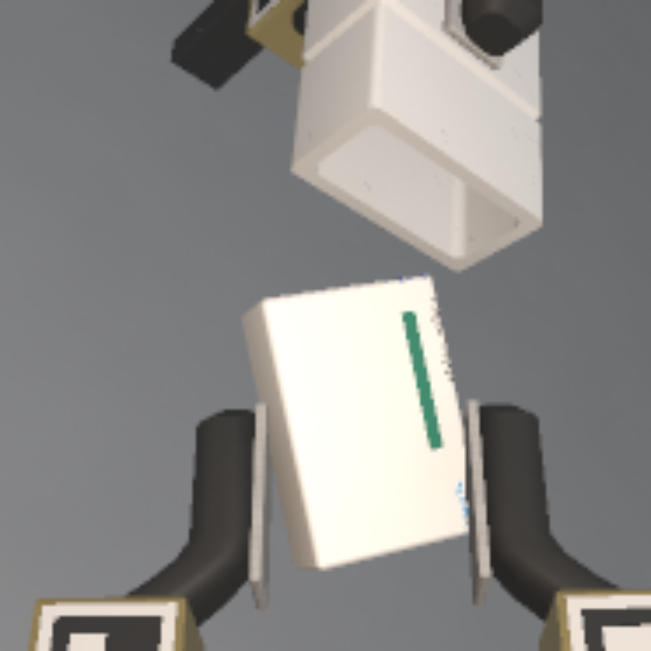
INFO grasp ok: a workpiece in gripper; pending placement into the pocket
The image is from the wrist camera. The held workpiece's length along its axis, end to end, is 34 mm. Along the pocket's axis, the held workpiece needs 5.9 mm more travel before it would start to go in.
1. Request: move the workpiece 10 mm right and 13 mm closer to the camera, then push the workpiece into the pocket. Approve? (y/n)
No. Swing the workpiece's tail end 15° left and 26° closer to the camera, pivoting on its leading end. Twist it 21° clockwise, as seen from its tail end. Then make that move, and push it straight in.

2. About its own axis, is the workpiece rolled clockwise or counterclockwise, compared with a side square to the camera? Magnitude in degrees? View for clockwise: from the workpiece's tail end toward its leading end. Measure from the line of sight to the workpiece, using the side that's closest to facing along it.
clockwise, 24°

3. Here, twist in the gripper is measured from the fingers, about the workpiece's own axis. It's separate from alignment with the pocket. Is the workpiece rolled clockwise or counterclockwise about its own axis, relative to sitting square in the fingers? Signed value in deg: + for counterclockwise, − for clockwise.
-24
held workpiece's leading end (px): [335, 293]
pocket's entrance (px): [419, 197]
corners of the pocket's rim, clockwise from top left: [309, 169], [374, 121], [524, 223], [458, 261]
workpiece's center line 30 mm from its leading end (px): [384, 521]
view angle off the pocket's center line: 51°
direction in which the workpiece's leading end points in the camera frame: [-0.21, -0.98, 0.00]
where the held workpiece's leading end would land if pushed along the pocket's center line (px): [338, 256]
